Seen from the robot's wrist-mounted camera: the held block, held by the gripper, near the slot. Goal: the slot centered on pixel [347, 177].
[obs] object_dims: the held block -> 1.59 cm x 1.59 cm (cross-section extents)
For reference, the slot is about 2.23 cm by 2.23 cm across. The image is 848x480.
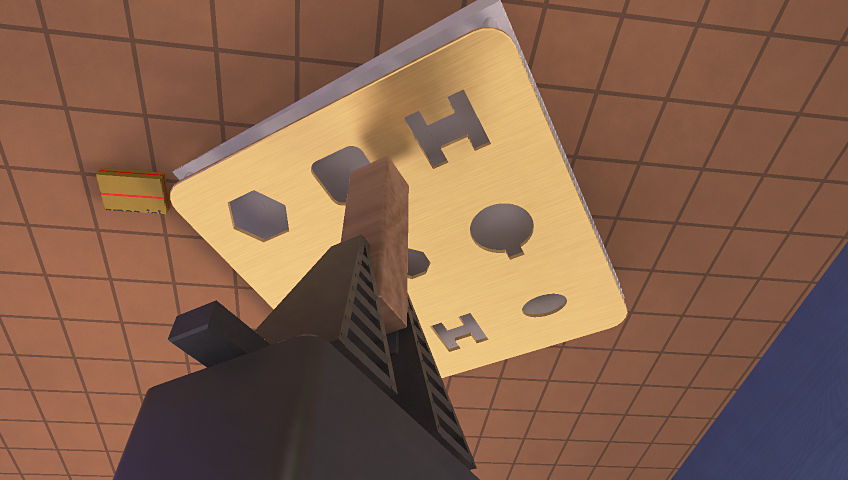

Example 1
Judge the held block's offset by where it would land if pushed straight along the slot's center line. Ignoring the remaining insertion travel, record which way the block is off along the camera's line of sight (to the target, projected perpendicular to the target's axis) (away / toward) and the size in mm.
Toward, 9.7 mm
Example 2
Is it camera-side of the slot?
Yes.
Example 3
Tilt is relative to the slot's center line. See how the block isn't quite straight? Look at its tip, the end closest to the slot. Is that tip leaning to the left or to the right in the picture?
Left
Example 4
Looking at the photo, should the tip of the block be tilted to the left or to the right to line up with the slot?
To the right.
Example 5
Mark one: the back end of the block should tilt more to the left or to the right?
left
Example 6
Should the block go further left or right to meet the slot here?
left
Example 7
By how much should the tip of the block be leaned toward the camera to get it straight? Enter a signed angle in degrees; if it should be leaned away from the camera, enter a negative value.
-4.1°
